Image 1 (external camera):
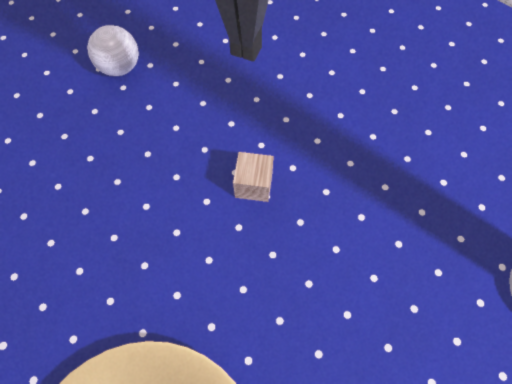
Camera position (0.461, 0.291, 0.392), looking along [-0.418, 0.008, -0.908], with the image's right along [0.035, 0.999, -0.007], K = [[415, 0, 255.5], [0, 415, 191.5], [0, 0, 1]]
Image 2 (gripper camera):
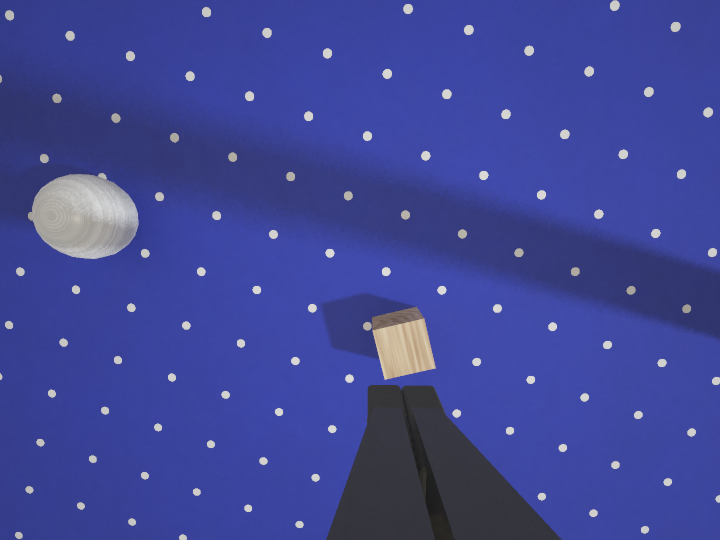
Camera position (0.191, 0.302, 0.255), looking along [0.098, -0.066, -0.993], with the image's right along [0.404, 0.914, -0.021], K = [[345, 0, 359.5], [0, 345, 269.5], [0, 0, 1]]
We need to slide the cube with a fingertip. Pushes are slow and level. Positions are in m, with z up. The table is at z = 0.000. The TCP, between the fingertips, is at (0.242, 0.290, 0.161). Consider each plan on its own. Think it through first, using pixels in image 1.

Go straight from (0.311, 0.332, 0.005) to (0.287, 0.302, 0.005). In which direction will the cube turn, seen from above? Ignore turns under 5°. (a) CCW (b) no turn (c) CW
Center of mass: (253, 177)
Path: (294, 216) to (263, 195)
Looking along the push, its line passes 0.006 m left of the center of mass.
Pushing on the left turns it clockwise.
Answer: c

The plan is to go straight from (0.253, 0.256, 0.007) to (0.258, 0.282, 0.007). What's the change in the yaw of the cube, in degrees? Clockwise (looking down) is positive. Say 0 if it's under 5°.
Center of mass: (253, 177)
Path: (218, 166) to (243, 170)
Looking along the push, its line passes 0.012 m left of the center of mass.
Pushing on the left turns it clockwise.
Answer: 19
